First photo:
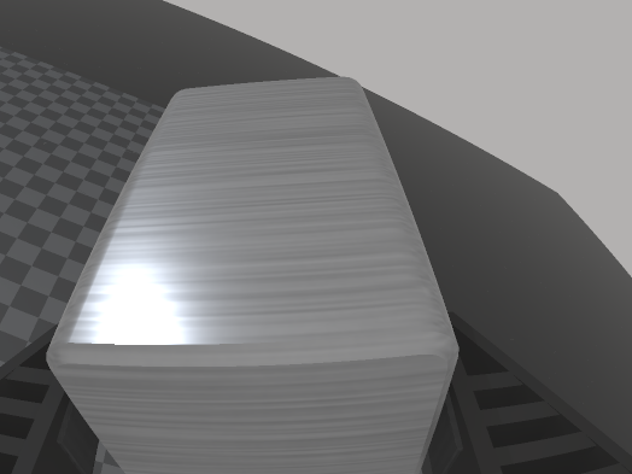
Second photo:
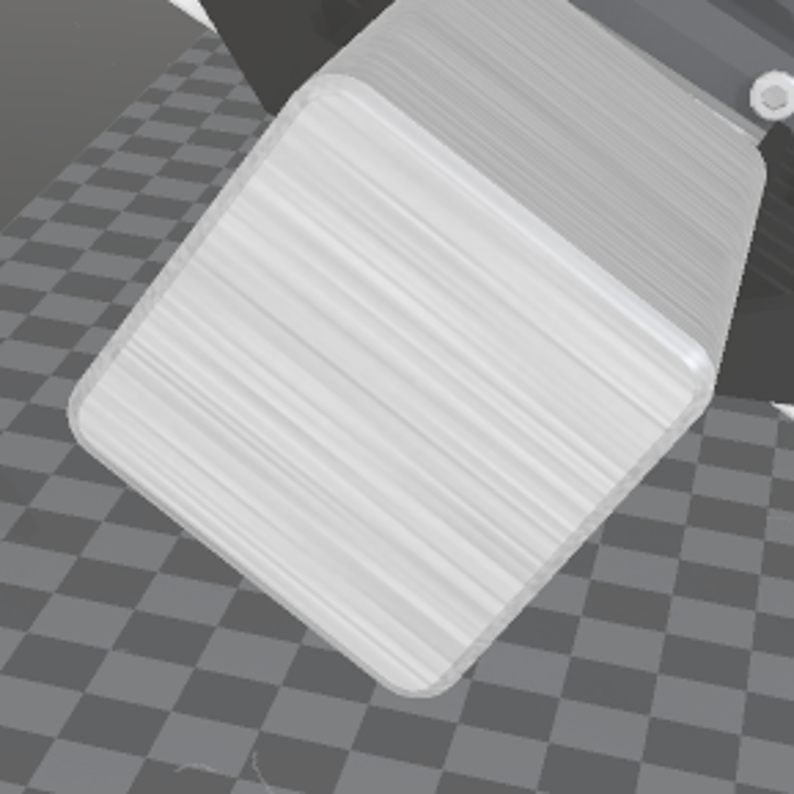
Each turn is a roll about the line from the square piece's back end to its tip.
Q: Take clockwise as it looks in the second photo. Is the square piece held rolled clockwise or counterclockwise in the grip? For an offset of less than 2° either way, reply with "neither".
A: clockwise
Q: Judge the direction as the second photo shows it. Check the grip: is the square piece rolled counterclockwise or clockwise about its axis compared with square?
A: clockwise
